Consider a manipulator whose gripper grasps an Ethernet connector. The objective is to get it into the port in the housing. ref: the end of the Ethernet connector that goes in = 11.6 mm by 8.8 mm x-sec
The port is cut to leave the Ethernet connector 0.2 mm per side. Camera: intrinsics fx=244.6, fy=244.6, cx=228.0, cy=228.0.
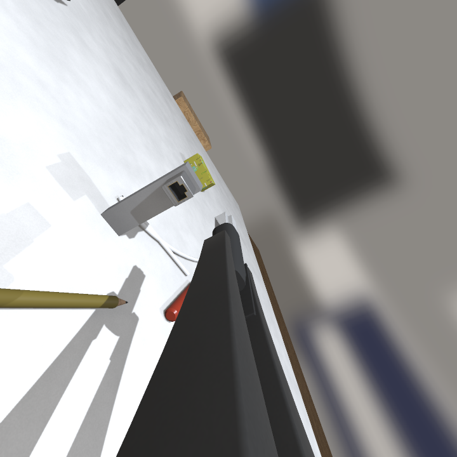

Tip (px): (225, 222)
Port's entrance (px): (177, 191)
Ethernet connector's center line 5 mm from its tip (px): (225, 226)
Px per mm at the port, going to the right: 1.5
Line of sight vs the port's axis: 19°
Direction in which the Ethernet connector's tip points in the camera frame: [-0.04, -0.46, 0.89]
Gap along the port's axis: 30 mm
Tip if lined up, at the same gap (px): (169, 207)
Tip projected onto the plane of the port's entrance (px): (224, 204)

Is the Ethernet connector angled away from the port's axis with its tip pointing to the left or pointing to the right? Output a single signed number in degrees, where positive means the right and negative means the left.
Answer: -1

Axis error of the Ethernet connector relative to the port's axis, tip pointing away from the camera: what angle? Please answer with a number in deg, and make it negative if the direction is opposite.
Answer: -2
